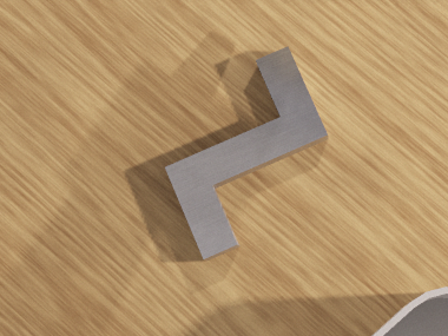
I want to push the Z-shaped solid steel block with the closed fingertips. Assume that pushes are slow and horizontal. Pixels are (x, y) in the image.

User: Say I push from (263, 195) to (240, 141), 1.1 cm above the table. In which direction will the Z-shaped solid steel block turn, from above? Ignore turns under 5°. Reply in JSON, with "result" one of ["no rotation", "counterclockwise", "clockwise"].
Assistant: {"result": "no rotation"}
